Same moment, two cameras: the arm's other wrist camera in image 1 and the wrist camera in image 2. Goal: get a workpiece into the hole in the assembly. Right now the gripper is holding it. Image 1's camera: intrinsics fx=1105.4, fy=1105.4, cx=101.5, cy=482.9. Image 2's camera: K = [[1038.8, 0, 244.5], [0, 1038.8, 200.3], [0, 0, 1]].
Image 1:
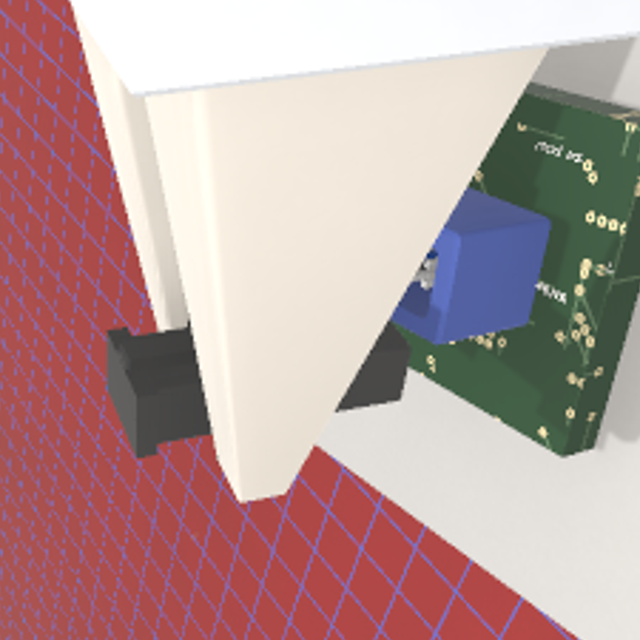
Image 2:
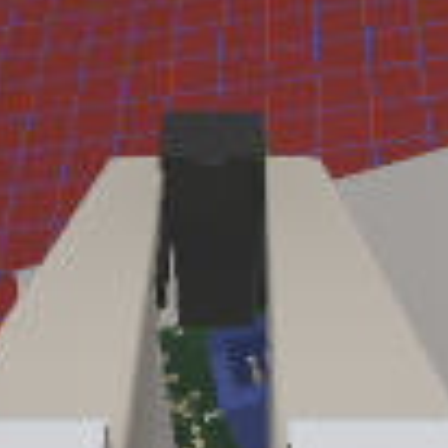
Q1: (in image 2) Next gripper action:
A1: Tilt the workpiece's rear end 14 degrees left and 3 degrees to the near side, pivoting on its tip. Twist it 10 degrees counterclockwise, as seen from its rear end. Shift the workpiece 3.4 mm right and 6.4 mm to the near side. Then slide it straight in.
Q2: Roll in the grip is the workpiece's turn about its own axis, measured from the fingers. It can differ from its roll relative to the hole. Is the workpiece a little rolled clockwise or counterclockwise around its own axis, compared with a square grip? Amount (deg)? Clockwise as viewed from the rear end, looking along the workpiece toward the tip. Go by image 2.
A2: 0 degrees
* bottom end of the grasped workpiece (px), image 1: x=387, y=348
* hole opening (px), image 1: x=399, y=269
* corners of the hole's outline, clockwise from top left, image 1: x=373, y=220, x=439, y=250, x=426, y=320, x=363, y=287
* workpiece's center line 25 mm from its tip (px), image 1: x=136, y=391
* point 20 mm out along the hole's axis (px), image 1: x=226, y=302
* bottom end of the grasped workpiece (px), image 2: x=217, y=306
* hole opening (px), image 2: x=267, y=355
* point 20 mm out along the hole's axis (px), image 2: x=229, y=253
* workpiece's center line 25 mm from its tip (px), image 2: x=212, y=144
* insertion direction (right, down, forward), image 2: [0.21, 0.63, 0.75]
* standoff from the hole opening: 3.8 mm
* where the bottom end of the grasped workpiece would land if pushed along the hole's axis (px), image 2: x=224, y=324
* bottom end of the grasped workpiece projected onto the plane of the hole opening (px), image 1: x=418, y=341
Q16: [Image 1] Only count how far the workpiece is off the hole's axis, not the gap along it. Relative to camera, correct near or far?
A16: Far
